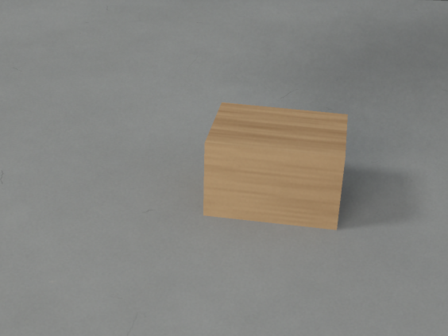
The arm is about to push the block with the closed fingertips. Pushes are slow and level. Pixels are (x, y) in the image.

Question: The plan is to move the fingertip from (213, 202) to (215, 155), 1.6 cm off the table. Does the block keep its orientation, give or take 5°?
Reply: No.
